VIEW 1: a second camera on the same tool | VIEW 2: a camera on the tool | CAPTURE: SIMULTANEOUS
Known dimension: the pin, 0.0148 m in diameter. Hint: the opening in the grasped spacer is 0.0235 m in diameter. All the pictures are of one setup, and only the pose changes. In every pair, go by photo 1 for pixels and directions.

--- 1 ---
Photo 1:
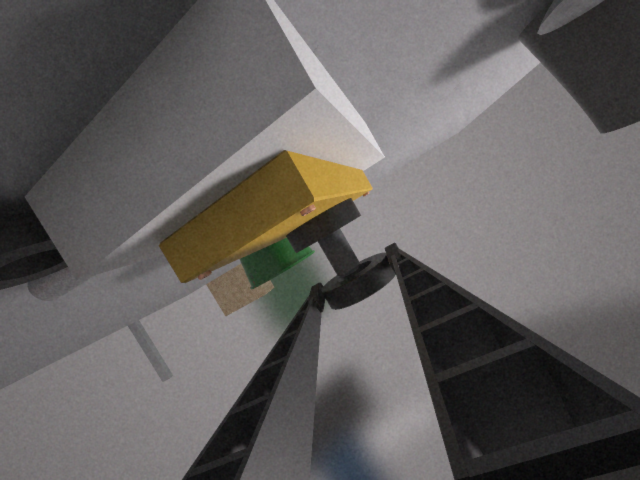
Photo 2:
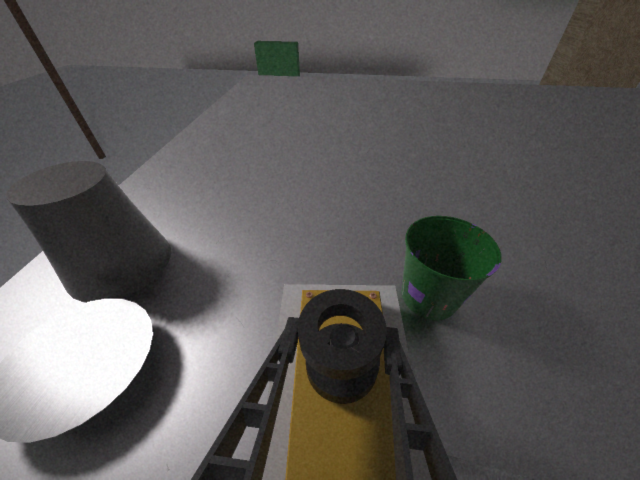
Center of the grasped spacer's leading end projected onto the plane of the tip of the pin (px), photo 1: (352, 271)
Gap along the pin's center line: 0 mm

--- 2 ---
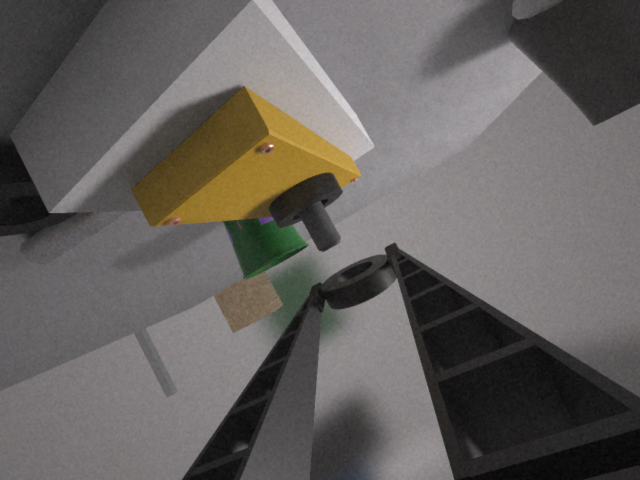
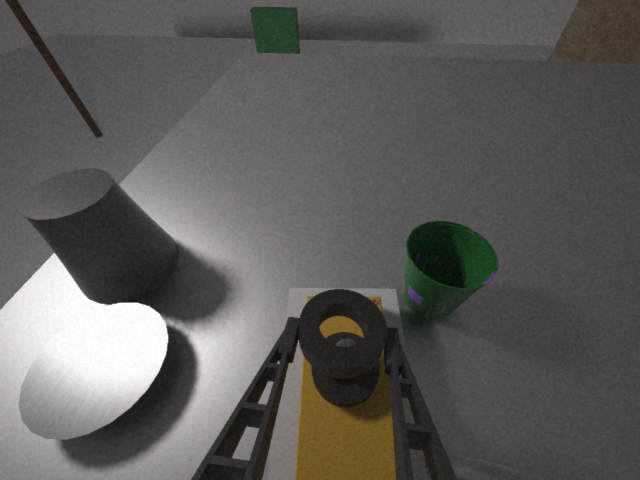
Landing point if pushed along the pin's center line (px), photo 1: (338, 243)
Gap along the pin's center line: 18 mm
